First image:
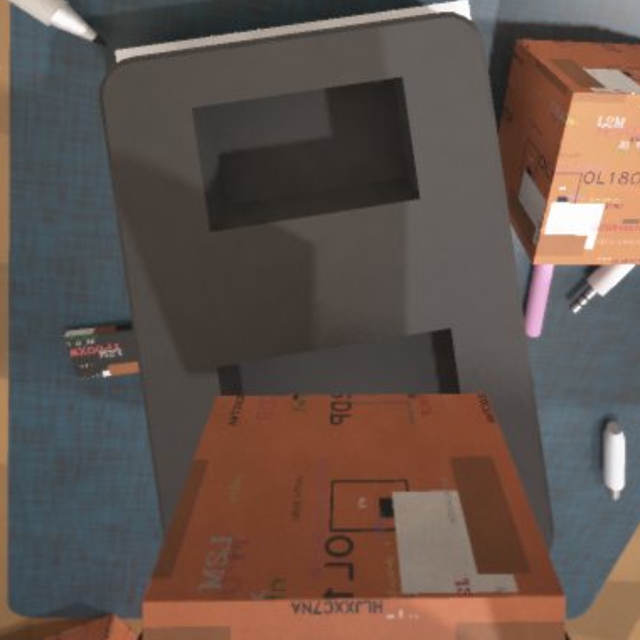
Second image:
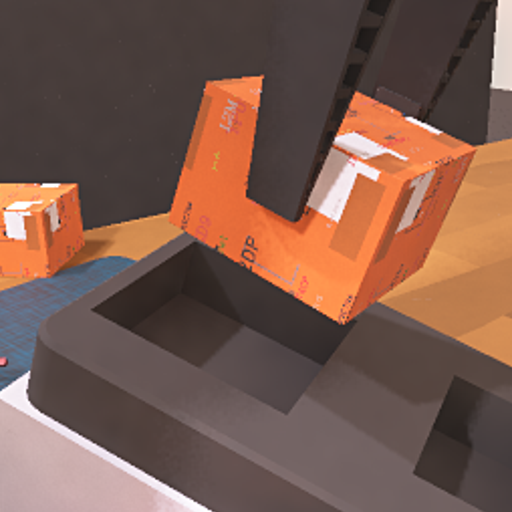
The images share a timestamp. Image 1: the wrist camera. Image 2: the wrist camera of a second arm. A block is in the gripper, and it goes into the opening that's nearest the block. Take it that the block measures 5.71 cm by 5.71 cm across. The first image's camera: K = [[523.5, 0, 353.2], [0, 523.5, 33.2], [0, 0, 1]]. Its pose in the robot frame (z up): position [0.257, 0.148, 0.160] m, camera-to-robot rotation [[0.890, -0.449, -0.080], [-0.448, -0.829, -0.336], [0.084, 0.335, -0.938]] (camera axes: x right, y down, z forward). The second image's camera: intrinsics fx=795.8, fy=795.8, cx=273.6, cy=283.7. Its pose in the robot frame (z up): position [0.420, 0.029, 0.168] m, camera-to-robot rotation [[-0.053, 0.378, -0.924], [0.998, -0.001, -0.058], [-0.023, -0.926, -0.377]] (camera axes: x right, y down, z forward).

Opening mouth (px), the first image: [351, 464]
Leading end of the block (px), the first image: [351, 529]
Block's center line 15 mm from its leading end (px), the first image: [352, 606]
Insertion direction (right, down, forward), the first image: [-0.04, 0.00, 1.00]
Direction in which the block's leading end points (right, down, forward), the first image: [-0.01, 0.00, 1.00]
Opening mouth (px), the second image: [234, 316]
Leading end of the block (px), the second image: [302, 245]
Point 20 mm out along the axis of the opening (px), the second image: [252, 262]
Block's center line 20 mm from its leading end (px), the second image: [325, 184]
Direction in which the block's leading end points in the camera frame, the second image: [-0.31, 0.83, 0.46]
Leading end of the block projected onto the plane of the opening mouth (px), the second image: [270, 335]
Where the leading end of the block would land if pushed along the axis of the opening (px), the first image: [347, 416]

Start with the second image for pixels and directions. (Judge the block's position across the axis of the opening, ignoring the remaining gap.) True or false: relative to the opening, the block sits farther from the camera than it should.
False

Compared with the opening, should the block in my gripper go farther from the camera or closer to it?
It should go farther from the camera.

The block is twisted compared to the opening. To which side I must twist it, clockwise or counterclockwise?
Counterclockwise

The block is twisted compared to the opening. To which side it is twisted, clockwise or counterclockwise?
Clockwise

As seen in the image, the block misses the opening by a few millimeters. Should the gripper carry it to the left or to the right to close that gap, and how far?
To the left, 12.4 mm

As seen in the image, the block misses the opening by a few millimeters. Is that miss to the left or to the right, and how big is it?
To the right, 12.4 mm

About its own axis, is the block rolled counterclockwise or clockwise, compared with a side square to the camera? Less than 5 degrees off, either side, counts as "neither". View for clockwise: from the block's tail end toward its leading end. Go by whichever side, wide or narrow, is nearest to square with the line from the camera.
Clockwise
